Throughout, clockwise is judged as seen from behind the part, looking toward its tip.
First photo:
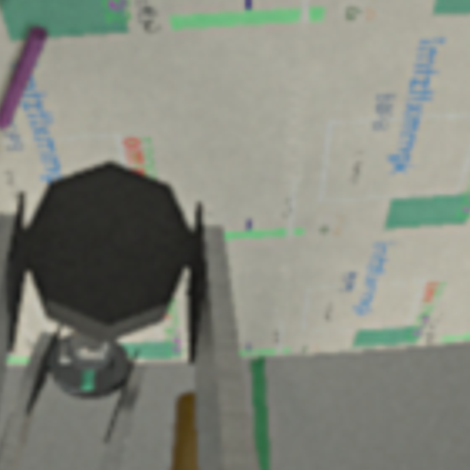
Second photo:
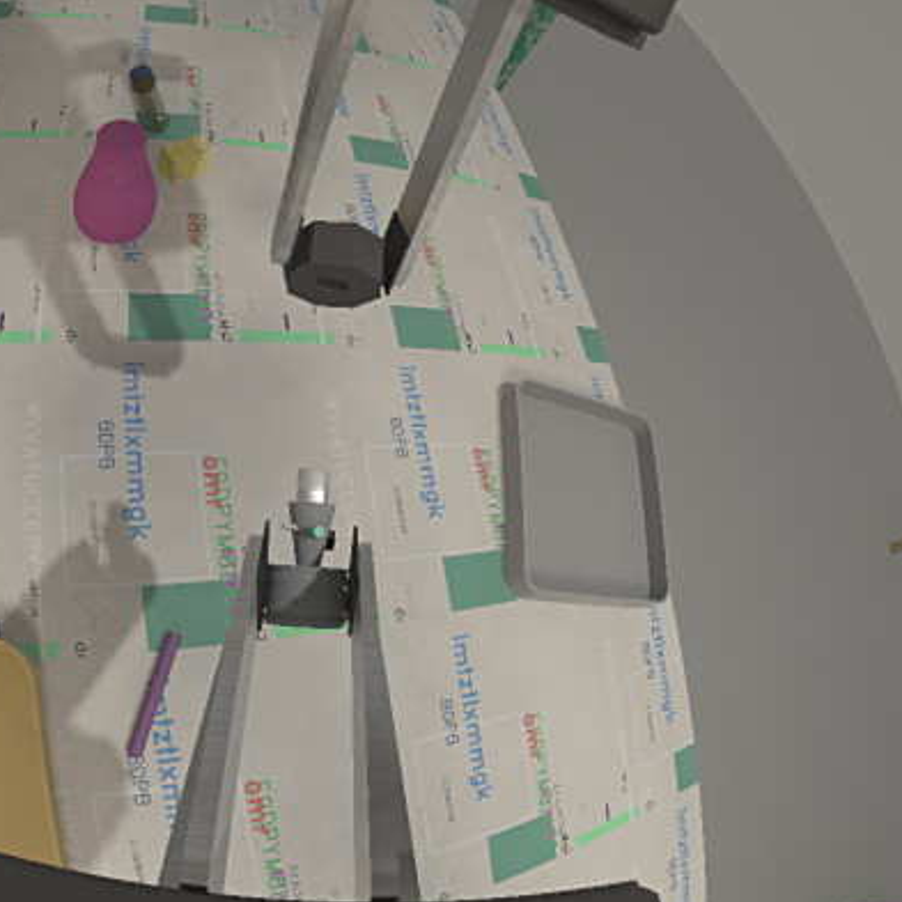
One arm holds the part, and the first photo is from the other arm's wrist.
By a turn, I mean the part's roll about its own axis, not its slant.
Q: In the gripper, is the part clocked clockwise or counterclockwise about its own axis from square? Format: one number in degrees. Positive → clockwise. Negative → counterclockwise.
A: 14
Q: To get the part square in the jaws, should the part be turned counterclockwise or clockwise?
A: Counterclockwise
